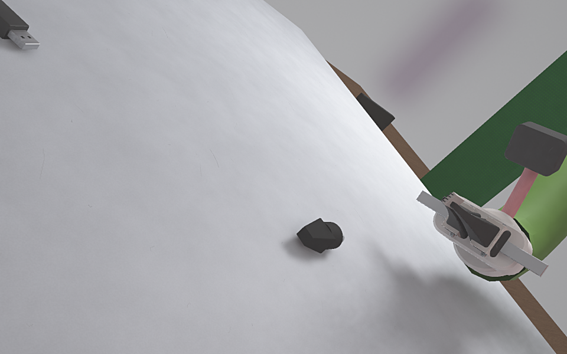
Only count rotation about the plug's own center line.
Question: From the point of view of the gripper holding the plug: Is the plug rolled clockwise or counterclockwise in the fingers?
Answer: counterclockwise
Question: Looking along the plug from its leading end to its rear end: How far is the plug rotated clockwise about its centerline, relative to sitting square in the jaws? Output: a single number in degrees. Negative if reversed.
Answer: 19
